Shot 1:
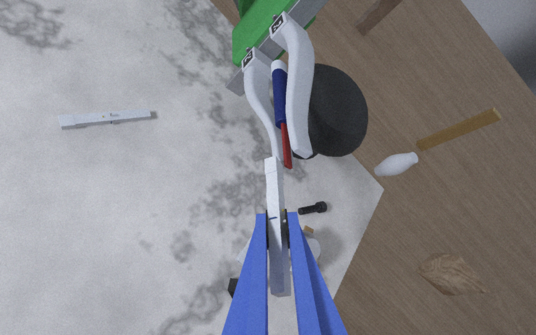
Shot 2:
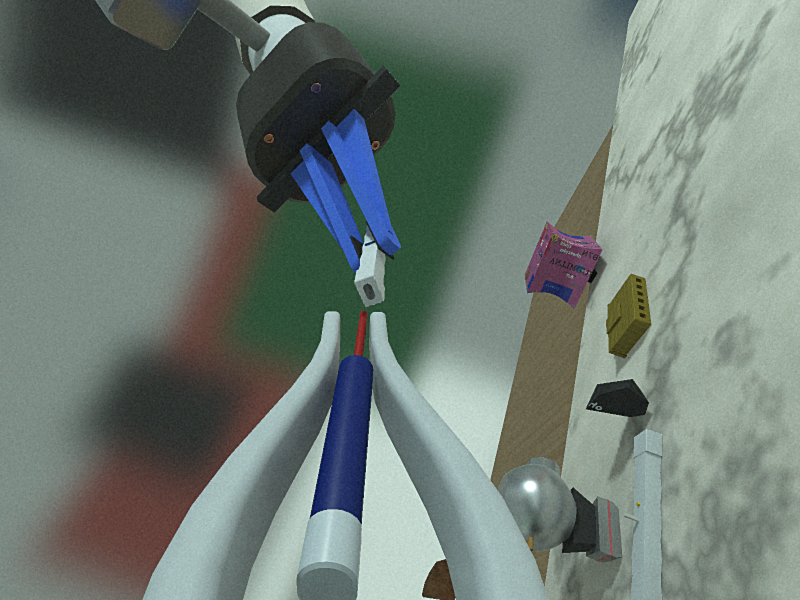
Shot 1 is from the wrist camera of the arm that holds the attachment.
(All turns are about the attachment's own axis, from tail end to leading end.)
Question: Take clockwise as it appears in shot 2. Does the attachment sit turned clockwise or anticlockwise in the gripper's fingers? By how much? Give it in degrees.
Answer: 22 degrees clockwise
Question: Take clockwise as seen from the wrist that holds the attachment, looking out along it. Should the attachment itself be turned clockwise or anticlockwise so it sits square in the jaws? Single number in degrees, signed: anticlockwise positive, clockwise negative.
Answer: -22
